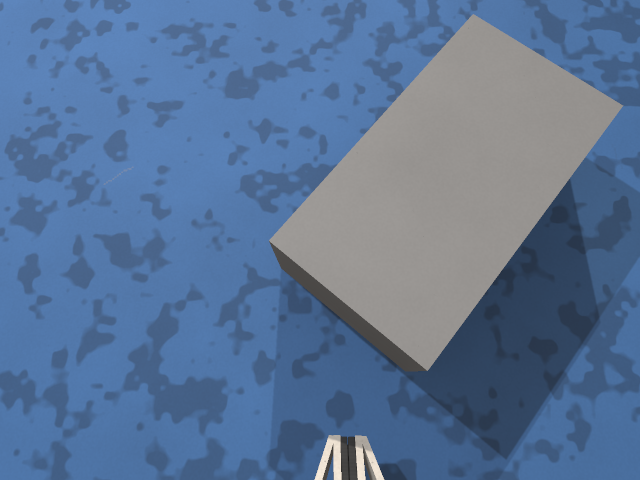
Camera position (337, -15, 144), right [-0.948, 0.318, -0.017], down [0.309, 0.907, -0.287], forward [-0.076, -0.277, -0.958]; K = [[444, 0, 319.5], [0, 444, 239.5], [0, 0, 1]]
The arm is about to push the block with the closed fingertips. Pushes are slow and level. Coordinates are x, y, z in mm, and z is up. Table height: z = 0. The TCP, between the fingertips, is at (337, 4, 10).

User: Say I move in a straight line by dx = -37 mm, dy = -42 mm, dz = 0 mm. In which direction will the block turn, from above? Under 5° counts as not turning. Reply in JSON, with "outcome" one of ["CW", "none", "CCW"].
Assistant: {"outcome": "none"}

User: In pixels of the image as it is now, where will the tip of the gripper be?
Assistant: (415, 258)

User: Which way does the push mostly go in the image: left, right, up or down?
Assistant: up

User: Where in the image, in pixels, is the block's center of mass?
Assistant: (439, 193)

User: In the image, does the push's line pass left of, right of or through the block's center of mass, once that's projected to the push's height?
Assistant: Through it

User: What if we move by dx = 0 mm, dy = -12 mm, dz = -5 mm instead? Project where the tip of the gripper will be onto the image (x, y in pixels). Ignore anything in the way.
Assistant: (333, 397)

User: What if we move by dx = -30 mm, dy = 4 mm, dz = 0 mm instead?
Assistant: (454, 418)
